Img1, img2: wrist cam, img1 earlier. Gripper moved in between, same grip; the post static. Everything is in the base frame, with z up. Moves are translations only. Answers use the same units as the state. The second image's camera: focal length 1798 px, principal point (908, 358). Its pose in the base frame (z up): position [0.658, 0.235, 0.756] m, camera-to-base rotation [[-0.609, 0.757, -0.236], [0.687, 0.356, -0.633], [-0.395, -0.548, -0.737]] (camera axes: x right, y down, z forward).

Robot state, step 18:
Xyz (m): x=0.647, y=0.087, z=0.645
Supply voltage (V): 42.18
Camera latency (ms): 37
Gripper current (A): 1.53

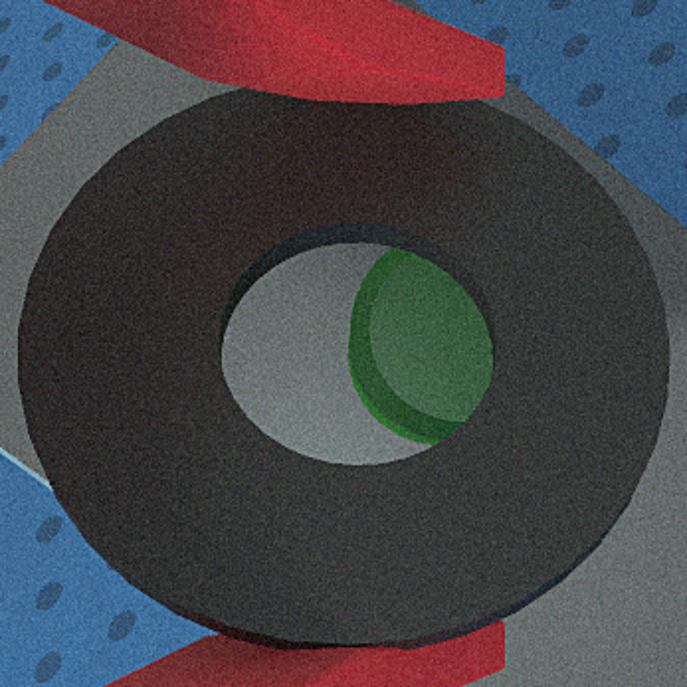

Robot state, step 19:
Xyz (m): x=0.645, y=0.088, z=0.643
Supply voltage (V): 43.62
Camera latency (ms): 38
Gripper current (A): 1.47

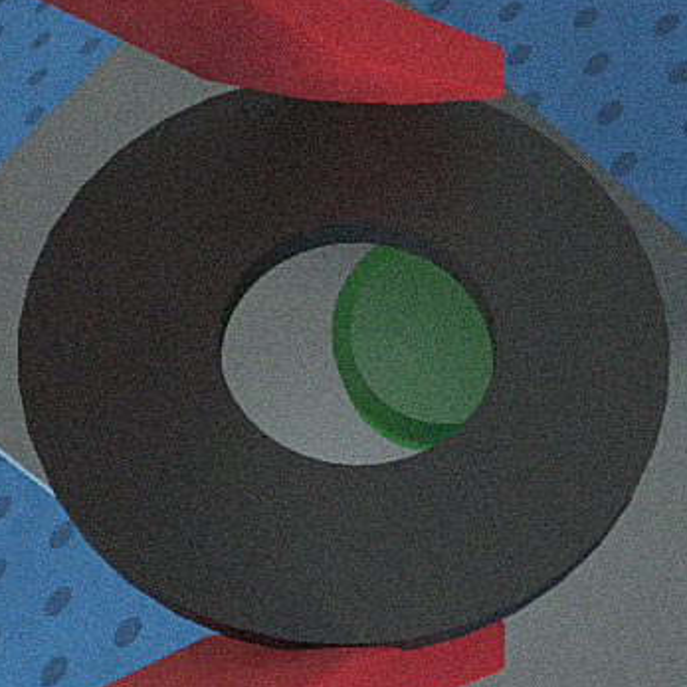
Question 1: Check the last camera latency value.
38 ms
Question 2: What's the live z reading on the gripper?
0.643 m
